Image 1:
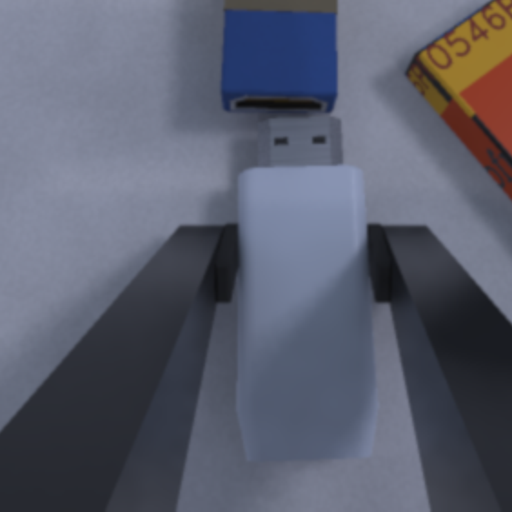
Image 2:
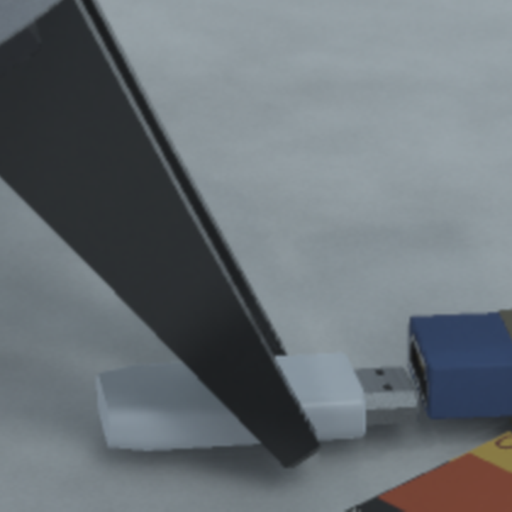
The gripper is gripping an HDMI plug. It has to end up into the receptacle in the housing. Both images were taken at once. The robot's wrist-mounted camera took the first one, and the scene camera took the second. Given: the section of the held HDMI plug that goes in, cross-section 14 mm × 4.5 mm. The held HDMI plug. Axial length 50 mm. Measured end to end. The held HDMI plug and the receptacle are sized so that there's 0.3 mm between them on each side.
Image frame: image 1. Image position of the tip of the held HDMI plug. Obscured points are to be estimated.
[299, 120]
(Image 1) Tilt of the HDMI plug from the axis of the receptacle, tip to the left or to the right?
Left
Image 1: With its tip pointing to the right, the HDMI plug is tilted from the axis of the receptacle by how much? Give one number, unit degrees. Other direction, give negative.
-2
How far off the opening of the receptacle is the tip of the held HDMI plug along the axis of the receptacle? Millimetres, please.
2 mm
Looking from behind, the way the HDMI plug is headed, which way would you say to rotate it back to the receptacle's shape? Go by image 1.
Clockwise.
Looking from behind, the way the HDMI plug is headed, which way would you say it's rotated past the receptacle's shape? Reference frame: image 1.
Counterclockwise.
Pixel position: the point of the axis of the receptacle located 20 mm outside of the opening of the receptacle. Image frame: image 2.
[295, 372]
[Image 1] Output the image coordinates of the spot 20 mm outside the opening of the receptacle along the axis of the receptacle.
[277, 224]
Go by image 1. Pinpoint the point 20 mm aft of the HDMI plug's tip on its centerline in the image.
[303, 240]
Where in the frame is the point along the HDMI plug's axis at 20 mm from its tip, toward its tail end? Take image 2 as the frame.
[286, 398]
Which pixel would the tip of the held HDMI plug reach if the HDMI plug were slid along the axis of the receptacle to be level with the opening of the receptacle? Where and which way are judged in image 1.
[299, 109]
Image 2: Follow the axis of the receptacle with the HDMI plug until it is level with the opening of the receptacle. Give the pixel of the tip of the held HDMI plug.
[422, 390]
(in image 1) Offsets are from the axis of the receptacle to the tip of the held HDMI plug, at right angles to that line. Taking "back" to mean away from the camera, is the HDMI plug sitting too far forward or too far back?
too far back
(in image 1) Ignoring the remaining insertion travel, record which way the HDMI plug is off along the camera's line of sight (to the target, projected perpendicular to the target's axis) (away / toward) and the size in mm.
Away, 3 mm
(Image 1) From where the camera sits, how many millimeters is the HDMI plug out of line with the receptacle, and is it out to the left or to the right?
4 mm, to the right
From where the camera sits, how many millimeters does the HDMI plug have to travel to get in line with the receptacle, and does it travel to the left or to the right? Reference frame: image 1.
4 mm, to the left
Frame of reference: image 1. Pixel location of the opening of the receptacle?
[278, 103]
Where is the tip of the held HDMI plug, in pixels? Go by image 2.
[409, 391]
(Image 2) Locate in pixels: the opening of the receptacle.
[418, 367]
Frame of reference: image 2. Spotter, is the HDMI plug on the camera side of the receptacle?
Yes
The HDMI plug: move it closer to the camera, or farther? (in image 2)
Farther
